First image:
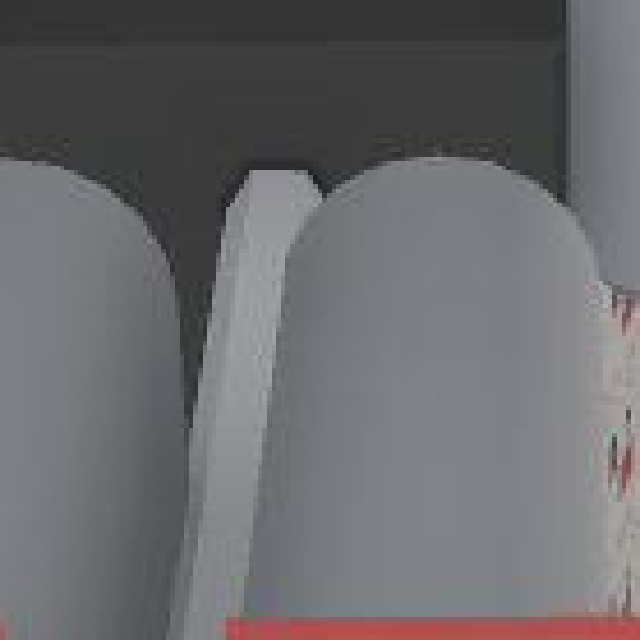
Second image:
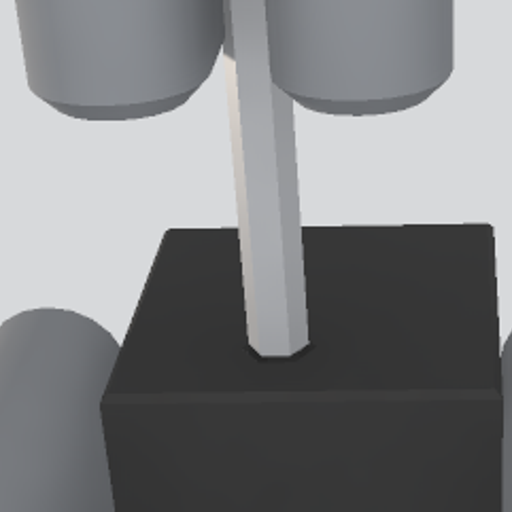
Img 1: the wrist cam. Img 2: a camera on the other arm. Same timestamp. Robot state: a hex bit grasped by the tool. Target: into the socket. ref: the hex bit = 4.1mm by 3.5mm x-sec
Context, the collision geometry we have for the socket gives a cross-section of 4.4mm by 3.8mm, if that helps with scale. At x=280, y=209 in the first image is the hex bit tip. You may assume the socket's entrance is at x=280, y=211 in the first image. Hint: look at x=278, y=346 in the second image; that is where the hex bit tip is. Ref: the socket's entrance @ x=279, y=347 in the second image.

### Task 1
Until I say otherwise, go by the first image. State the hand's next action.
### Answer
Twist the hex bit 2 degrees counterclockwise, as seen from its rear end. Then slide it straight in.
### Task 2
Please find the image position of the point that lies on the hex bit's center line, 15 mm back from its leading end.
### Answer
x=253, y=409
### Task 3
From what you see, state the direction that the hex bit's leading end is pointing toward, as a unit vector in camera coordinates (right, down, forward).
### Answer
[0.03, -0.57, 0.82]
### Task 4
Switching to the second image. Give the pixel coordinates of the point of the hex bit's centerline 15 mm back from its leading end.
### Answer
x=262, y=131
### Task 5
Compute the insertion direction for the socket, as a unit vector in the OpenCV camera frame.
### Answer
[0.03, 0.84, 0.54]
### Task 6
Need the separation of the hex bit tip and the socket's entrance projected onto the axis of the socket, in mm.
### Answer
0
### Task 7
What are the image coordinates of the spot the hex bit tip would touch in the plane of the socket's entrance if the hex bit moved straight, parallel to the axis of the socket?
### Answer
x=279, y=348
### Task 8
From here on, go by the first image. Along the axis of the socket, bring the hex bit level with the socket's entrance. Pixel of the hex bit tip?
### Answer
x=280, y=207
